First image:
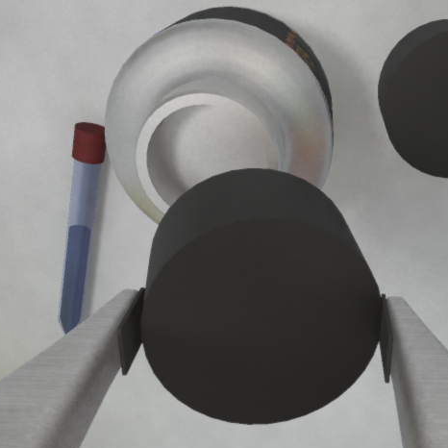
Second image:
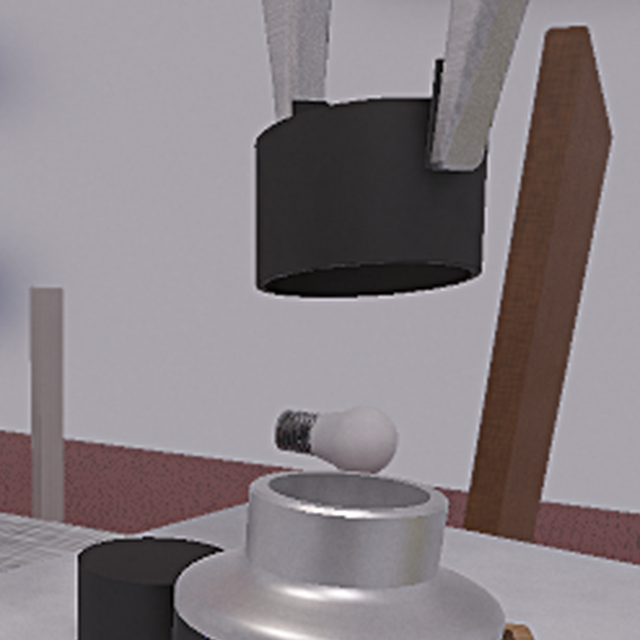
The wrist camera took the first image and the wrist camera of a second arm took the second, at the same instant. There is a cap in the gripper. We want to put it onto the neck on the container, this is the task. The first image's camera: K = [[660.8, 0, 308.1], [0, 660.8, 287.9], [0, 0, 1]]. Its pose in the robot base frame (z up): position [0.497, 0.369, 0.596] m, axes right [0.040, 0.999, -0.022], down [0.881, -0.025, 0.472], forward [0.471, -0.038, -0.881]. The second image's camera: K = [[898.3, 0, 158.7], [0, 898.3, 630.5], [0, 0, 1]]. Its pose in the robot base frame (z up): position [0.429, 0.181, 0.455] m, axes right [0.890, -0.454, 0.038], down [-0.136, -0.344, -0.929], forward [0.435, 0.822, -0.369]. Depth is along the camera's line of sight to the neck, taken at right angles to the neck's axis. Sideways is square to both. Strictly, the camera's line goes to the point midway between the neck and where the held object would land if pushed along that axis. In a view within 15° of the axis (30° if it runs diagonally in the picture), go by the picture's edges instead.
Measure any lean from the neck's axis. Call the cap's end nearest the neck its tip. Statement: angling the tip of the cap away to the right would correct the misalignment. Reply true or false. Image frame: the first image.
true
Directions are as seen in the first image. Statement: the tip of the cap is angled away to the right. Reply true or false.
false
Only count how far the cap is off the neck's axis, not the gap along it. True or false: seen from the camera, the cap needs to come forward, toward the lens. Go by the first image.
True
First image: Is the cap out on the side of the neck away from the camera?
Yes
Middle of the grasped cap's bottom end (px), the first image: [253, 265]
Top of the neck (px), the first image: [207, 165]
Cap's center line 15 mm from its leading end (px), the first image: [259, 296]
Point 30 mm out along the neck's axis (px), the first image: [187, 203]
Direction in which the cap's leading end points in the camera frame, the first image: [-0.15, -0.48, 0.87]
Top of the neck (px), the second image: [348, 489]
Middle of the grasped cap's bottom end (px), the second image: [365, 281]
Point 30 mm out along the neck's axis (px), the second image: [364, 344]
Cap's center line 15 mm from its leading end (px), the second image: [367, 208]
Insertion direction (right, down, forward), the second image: [-0.04, 0.93, 0.37]
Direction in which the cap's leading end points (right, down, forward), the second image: [0.03, 0.98, 0.22]
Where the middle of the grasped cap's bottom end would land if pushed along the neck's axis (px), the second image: [343, 470]
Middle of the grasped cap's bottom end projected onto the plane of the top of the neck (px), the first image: [267, 202]
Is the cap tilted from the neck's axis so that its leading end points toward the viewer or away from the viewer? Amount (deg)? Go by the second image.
8° toward
